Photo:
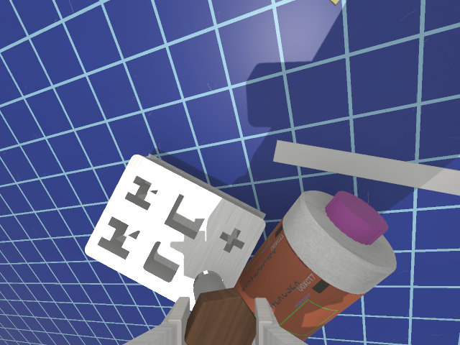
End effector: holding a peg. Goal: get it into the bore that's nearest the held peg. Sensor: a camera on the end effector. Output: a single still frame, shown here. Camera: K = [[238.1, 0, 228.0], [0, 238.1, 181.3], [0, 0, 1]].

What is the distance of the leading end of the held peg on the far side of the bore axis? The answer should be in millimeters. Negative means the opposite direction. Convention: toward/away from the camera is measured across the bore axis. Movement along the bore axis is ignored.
0
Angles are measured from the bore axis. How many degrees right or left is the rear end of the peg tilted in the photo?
15° right.
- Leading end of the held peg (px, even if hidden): (208,287)
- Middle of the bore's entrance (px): (208,285)
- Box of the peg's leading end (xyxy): [196, 275, 220, 299]
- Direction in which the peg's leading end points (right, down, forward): [-0.23, -0.01, 0.97]
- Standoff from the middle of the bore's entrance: 2 mm
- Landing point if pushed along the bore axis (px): (208,285)
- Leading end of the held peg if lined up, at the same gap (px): (208,287)
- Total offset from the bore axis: 0 mm
